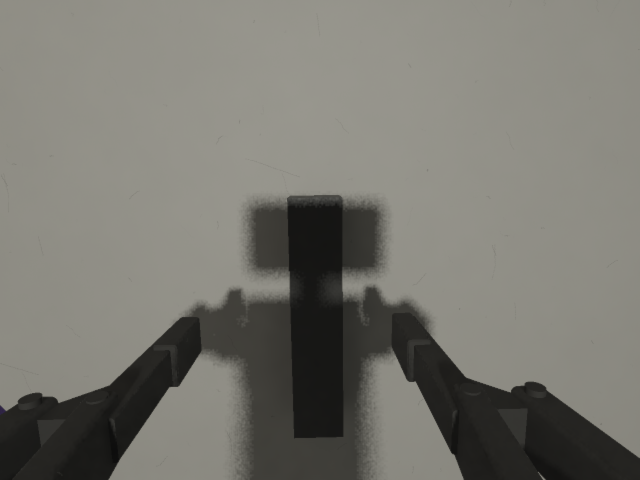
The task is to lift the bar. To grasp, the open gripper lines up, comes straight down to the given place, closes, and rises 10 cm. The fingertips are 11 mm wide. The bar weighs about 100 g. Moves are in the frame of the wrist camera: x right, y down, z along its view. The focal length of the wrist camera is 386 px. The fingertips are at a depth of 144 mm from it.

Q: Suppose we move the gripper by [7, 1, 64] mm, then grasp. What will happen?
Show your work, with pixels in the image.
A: Open fingertips: [250, 307] and [381, 304]
Their height above the table: 36 mm
Way in: clear.
Between the pads: nothing. They close 10 mm short of it.
Answer: The fingers miss it, and close on air.
